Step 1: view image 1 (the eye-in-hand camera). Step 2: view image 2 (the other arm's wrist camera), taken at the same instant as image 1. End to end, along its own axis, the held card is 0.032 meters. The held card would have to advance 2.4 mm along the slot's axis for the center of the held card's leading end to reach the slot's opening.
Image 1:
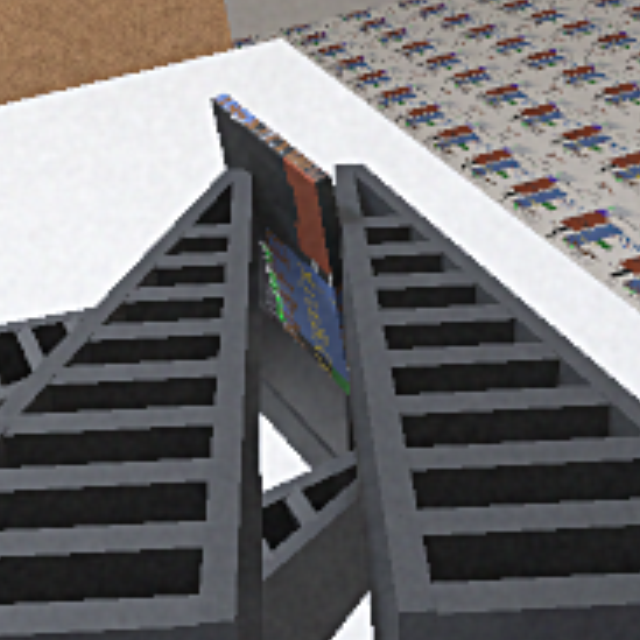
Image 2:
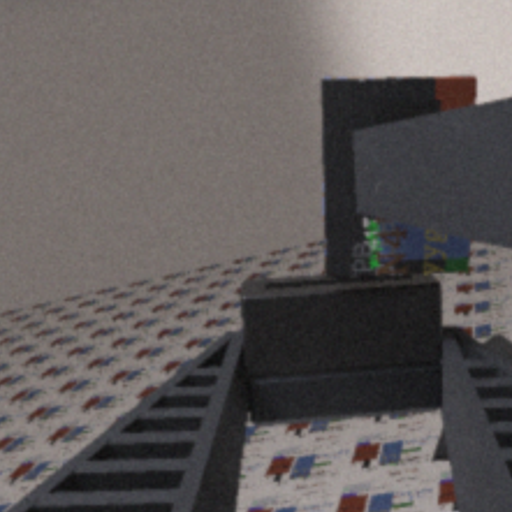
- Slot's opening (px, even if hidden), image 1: (314, 301)
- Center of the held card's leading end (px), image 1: (306, 341)
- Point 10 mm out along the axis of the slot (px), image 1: (309, 241)
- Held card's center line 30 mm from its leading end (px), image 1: (269, 148)
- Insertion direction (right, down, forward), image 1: [0.08, 0.89, 0.45]
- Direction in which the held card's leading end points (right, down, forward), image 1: [0.15, 0.84, 0.51]
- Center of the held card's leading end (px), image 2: (396, 273)
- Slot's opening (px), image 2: (338, 281)
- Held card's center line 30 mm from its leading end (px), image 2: (399, 90)
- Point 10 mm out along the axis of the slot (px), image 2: (336, 224)
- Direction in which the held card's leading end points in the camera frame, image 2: [0.01, 0.94, 0.33]
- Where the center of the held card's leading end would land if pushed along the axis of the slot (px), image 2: (397, 287)
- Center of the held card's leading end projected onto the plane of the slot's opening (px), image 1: (307, 355)

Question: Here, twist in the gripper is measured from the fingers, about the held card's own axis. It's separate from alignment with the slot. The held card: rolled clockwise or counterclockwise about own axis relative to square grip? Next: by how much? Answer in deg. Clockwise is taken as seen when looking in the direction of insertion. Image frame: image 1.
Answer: Counterclockwise, 30°

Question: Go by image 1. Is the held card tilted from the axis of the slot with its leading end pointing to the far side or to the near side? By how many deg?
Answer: Far side, 4°

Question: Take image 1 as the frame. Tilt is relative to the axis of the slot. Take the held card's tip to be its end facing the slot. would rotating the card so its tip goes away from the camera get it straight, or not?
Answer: no

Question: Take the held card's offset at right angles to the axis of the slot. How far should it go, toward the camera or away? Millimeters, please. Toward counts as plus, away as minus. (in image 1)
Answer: -11.3 mm

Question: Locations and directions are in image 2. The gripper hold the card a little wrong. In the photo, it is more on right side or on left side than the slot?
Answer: Right side

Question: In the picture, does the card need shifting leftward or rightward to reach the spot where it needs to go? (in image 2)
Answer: It needs shifting leftward.

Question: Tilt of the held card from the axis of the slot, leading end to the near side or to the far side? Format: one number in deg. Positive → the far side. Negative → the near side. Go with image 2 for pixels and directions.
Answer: 6

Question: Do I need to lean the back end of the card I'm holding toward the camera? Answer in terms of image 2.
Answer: No.
